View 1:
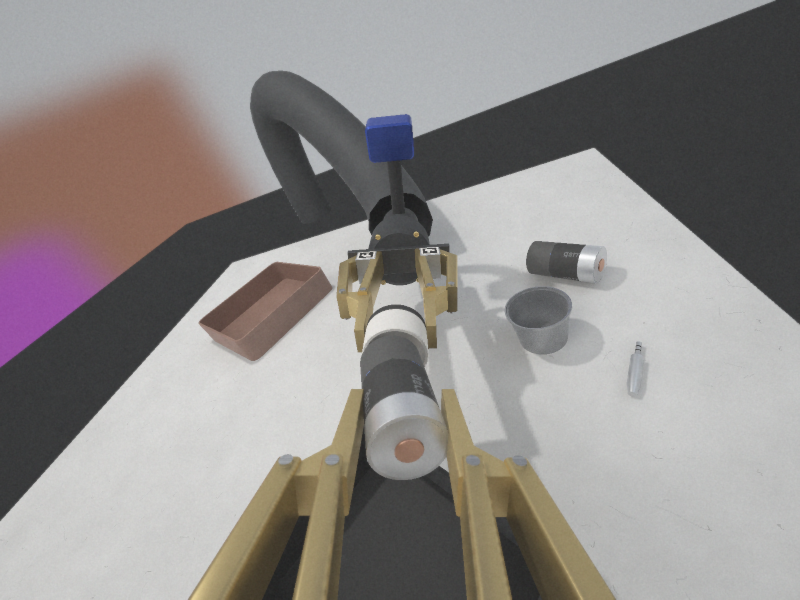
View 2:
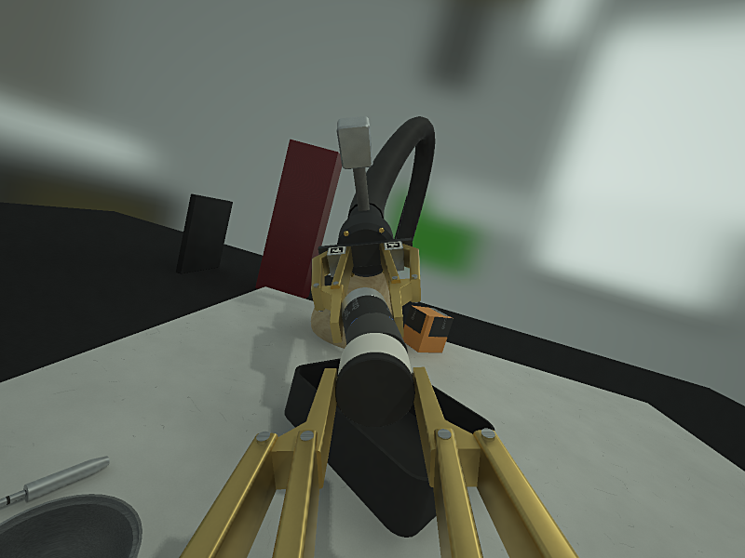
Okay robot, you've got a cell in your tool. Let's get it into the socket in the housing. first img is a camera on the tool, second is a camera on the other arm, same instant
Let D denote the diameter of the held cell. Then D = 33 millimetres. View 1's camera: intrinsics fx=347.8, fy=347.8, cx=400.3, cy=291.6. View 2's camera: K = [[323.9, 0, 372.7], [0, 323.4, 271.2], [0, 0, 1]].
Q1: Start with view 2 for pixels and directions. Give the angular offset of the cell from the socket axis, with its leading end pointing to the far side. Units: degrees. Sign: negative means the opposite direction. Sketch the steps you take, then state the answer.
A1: Leading end at (379, 358)
50 mm back along its center line: (365, 315)
If it were straight, that would be at (377, 320)
The difference has a component of 6.5 px to the near side
At about 1.32 px/mm, that's 6.5 / 1.32 = 4.9 mm
Its rear end leans asin(4.9 / 50) = 6° that way, so its leading end points to the far side
Answer: 6
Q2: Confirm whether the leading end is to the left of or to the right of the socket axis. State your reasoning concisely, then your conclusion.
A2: Leading end at (379, 358), socket at (374, 363)
Gap along the axis ≈ 5.1 mm
Pushed straight in, it lands at (379, 363)
Its miss has a component of 4.7 px right
Scale that way ≈ 1.86 px/mm
Offset = 4.7 / 1.86 = 2.5 mm
Answer: right
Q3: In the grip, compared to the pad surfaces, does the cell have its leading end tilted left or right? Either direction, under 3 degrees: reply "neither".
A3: right
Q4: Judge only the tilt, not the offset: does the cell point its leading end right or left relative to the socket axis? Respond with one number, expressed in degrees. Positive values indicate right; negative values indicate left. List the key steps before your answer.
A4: Leading end at (379, 358)
50 mm back along its center line: (365, 315)
If it were straight, that would be at (377, 320)
The difference has a component of 11.7 px left
At about 1.43 px/mm, that's 11.7 / 1.43 = 8.2 mm
Its rear end leans asin(8.2 / 50) = 9° that way, so its leading end points right
Answer: 9
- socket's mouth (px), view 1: (395, 356)
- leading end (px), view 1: (390, 361)
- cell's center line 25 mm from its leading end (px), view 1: (396, 390)
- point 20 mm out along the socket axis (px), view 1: (394, 380)
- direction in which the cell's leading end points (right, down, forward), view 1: [-0.15, -0.37, 0.92]
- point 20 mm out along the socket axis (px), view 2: (374, 345)
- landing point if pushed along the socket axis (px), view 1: (390, 356)
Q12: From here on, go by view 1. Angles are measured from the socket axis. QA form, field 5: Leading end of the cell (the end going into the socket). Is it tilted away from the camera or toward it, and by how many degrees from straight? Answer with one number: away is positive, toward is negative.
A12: 7°
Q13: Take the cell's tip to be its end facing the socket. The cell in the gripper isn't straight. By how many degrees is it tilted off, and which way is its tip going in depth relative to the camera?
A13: 7°, tip away from the camera
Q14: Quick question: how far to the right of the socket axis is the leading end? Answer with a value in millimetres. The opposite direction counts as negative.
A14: -2.5
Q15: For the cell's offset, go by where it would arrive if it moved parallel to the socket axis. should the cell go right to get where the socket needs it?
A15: yes
